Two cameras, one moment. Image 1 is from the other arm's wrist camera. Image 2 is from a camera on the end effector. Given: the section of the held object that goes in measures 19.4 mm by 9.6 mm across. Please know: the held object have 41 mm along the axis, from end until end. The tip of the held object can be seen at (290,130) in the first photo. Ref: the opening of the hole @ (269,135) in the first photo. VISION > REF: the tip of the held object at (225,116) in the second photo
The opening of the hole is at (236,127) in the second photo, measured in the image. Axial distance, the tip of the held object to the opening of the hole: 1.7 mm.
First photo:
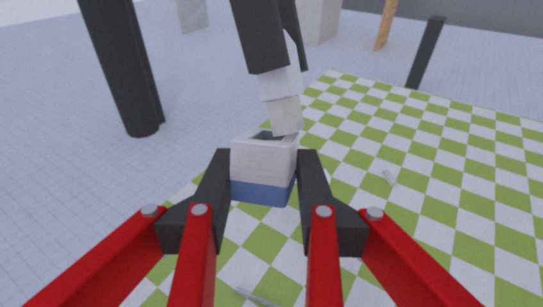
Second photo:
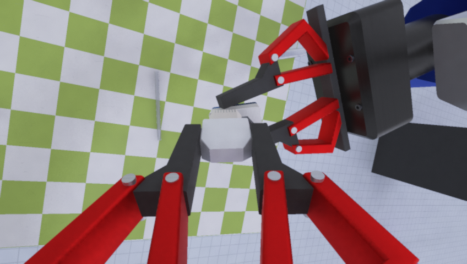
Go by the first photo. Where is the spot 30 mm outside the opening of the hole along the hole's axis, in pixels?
(274,59)
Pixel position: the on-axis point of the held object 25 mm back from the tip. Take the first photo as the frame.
(279,71)
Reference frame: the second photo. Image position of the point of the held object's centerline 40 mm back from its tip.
(226,154)
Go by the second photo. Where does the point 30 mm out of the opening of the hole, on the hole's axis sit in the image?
(237,141)
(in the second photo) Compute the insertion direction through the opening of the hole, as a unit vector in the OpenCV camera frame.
[0.00, -0.25, 0.97]
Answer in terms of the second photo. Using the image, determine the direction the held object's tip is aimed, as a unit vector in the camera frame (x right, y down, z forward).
[-0.05, -0.50, 0.87]
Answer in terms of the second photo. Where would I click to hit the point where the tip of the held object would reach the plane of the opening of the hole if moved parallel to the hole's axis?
(225,116)
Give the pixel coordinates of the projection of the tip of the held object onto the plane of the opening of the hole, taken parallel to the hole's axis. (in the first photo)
(290,134)
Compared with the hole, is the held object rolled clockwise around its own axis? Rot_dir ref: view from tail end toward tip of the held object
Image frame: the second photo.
Yes
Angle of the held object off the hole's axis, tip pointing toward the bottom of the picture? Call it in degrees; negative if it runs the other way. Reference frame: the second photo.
-15
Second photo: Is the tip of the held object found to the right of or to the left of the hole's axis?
Left
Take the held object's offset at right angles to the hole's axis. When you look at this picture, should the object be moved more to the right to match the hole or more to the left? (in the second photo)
right
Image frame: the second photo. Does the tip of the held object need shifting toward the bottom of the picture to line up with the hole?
Yes
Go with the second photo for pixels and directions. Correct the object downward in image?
Yes
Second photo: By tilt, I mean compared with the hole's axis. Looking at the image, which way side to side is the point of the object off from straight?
Left
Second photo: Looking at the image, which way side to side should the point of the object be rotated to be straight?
Right
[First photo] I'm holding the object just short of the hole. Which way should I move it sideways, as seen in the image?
Left.
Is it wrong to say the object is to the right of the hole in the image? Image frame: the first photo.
No
